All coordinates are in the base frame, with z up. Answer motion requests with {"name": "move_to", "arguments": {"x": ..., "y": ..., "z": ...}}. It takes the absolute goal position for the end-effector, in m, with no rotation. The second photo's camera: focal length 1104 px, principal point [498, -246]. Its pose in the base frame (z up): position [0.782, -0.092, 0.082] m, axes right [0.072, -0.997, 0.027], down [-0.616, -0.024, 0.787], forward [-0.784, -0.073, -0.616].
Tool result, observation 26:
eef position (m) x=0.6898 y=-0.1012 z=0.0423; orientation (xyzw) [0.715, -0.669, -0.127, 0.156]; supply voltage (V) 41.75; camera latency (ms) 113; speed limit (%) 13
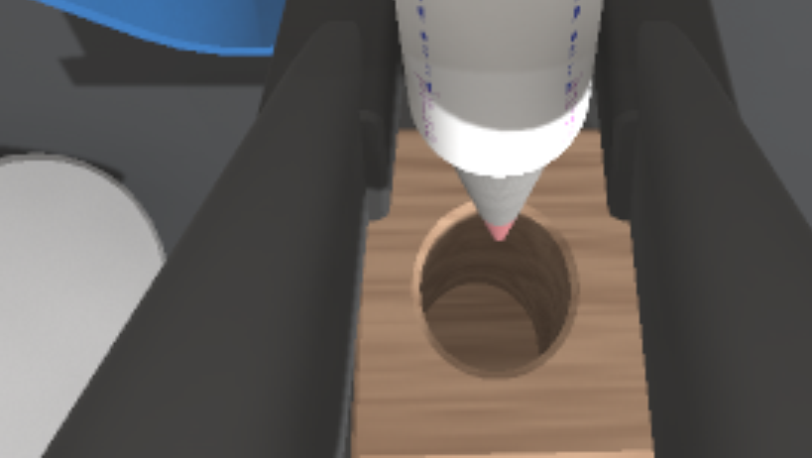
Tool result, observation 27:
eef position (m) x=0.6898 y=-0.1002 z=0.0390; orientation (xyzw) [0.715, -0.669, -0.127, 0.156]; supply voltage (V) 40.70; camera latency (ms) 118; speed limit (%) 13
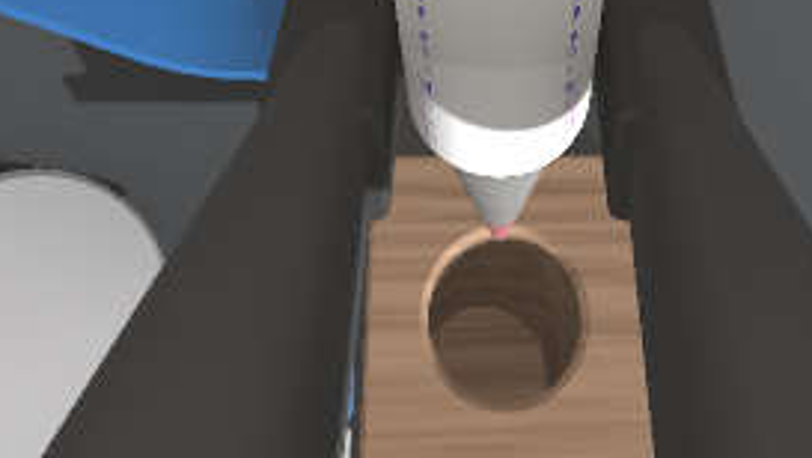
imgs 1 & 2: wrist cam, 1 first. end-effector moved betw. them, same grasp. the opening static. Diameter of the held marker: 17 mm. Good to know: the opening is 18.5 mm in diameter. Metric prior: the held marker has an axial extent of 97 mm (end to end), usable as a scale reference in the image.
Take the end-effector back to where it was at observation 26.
{"name": "move_to", "arguments": {"x": 0.6898, "y": -0.1012, "z": 0.0423}}

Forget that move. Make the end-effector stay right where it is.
{"name": "move_to", "arguments": {"x": 0.6898, "y": -0.1002, "z": 0.0390}}
